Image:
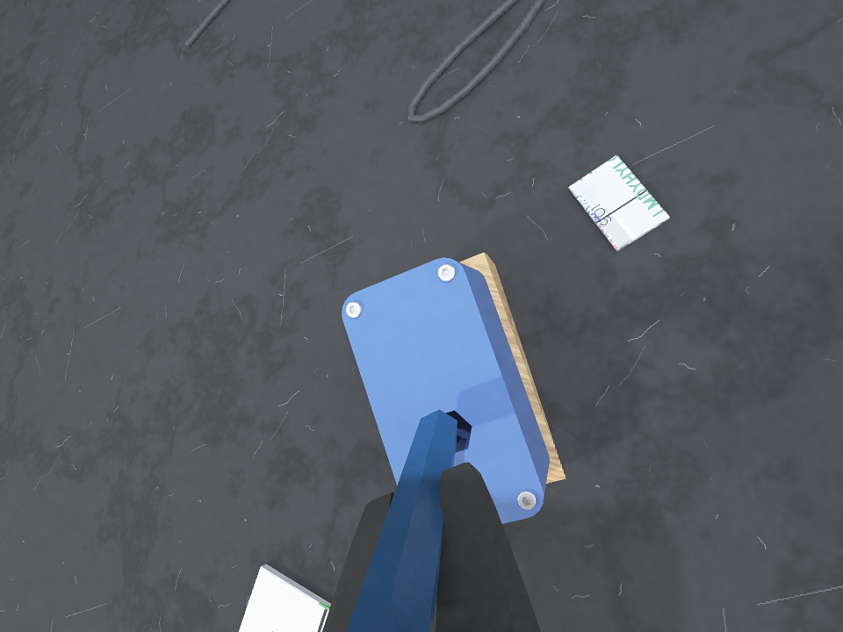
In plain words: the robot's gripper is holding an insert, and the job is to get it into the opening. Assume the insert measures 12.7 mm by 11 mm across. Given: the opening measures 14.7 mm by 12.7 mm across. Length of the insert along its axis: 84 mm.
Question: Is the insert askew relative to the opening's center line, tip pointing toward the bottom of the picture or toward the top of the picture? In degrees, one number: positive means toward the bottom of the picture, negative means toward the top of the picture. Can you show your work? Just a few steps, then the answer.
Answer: Tip at [438, 429]
50 mm back along its center line: [416, 524]
If it were straight, that would be at [372, 487]
The difference has a component of 34.6 px toward the bottom of the picture
At about 4.98 px/mm, that's 34.6 / 4.98 = 6.9 mm
Its rear end leans asin(6.9 / 50) = 8° that way, so its tip points toward the top of the picture
Final answer: -8
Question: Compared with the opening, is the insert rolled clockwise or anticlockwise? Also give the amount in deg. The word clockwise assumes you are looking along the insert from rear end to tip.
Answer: anticlockwise, 7 degrees
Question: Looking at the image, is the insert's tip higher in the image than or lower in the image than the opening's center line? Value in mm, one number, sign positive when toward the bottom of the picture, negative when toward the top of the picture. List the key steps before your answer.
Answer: Tip at [438, 429], opening at [450, 432]
Gap along the axis ≈ 10.6 mm
Pushed straight in, it lands at [447, 421]
Its miss has a component of 10.7 px toward the top of the picture
Scale that way ≈ 3.11 px/mm
Offset = 10.7 / 3.11 = 3.4 mm
Final answer: -3.4
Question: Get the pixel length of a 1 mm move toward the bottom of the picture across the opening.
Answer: 3.1
